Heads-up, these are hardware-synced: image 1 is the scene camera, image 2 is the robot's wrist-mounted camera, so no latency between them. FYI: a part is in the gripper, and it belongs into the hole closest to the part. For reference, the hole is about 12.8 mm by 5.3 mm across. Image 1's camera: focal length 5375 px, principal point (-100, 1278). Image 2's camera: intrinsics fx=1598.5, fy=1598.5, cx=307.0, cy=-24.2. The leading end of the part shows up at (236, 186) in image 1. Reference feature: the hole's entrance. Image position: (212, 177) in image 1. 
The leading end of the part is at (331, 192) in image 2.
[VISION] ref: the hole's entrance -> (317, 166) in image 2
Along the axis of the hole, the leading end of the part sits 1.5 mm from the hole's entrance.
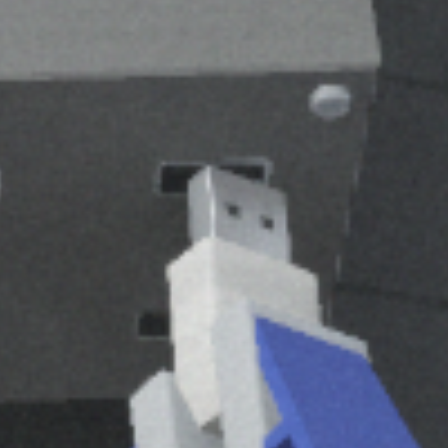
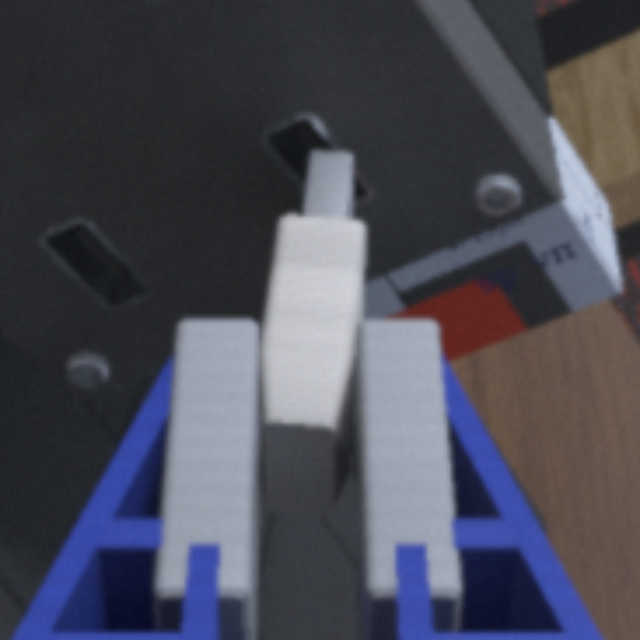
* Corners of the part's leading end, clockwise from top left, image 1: (186, 181), (208, 163), (285, 191), (263, 209)
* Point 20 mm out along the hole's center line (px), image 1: (230, 308)
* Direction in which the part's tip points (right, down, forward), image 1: [-0.04, -0.92, 0.38]
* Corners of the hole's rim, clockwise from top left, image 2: (264, 136), (307, 116), (369, 194), (327, 213)
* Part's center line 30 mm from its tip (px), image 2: (304, 424)
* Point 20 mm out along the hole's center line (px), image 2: (319, 308)
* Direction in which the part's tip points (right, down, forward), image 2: [0.09, -0.59, 0.80]
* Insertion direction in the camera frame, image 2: [0.00, -0.58, 0.81]
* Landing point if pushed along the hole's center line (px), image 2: (331, 182)
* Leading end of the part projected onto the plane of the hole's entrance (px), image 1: (234, 177)

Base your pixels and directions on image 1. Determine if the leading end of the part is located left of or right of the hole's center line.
Right

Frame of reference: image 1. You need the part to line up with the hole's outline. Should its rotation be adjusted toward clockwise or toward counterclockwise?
It should be adjusted toward counterclockwise.

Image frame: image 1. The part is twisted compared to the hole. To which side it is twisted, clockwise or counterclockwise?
Clockwise
